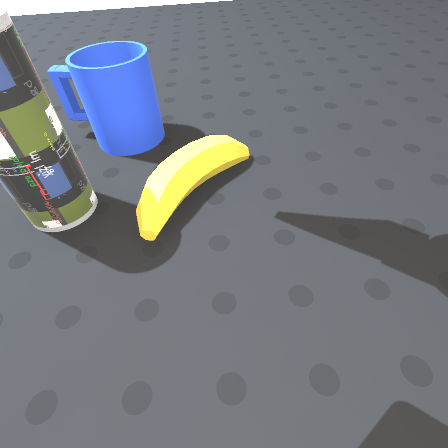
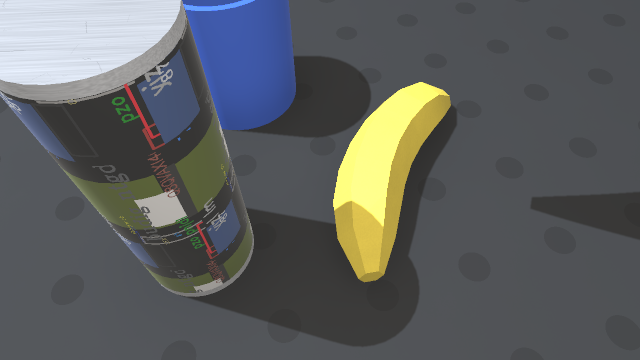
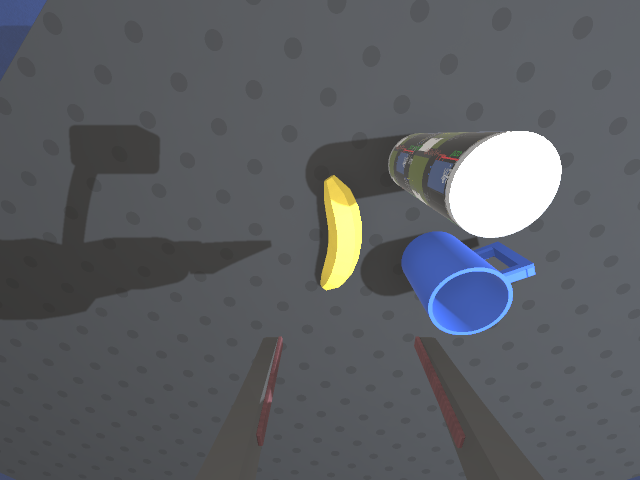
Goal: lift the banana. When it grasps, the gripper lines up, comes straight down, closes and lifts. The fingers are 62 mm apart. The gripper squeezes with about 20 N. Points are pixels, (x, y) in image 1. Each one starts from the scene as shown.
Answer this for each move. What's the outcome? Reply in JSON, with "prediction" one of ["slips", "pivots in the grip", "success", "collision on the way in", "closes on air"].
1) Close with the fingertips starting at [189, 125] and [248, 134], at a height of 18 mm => {"prediction": "closes on air"}
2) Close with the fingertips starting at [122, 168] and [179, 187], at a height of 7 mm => {"prediction": "collision on the way in"}
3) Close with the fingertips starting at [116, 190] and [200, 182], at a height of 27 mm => {"prediction": "slips"}
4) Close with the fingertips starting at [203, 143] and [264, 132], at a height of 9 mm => {"prediction": "closes on air"}
